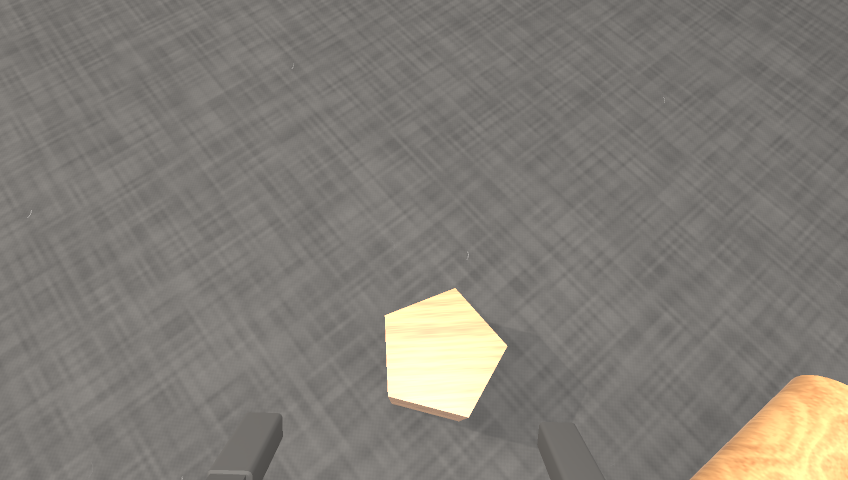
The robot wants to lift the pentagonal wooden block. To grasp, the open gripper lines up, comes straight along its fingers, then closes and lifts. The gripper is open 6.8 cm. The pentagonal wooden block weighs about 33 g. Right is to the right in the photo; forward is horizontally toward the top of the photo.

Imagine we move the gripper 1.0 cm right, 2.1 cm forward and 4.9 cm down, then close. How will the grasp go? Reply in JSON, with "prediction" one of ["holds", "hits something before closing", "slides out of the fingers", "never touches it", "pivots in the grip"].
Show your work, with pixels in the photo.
Open fingertips: (349, 370) and (526, 376)
Their height above the table: 2.8 cm
Way in: clear.
The fingers overlap it by 1.2 cm from their tips.
Width at the pads: 4.0 cm
Once gripped, the pads press on it about 20° from head-on.
Weight: about 33 g
Center of mass: (438, 358)
The pads can hold that.
Answer: {"prediction": "holds"}

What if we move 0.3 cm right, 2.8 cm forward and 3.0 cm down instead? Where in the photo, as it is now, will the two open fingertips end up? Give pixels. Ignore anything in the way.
(321, 342) and (515, 349)

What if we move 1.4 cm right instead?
(335, 425) and (588, 434)
